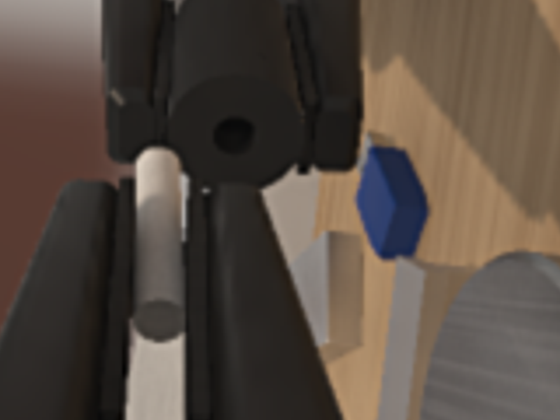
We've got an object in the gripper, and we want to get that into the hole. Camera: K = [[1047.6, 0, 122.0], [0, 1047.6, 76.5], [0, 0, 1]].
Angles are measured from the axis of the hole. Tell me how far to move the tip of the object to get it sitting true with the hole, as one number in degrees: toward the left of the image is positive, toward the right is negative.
-3°

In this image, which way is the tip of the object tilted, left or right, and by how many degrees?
Left, 3 degrees

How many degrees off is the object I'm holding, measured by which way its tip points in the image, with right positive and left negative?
-3°

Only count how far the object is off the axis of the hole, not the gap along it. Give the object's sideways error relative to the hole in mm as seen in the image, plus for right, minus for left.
-10 mm

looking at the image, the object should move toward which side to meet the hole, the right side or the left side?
the right side
